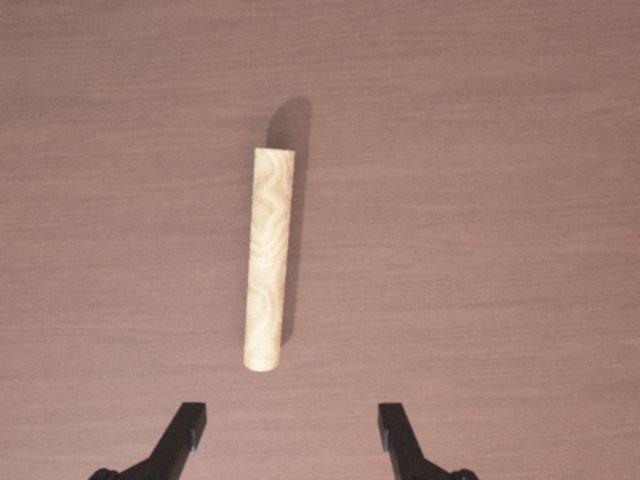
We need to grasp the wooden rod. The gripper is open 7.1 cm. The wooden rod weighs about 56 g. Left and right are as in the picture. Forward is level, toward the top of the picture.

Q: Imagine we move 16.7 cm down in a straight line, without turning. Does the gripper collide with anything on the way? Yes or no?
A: Yes
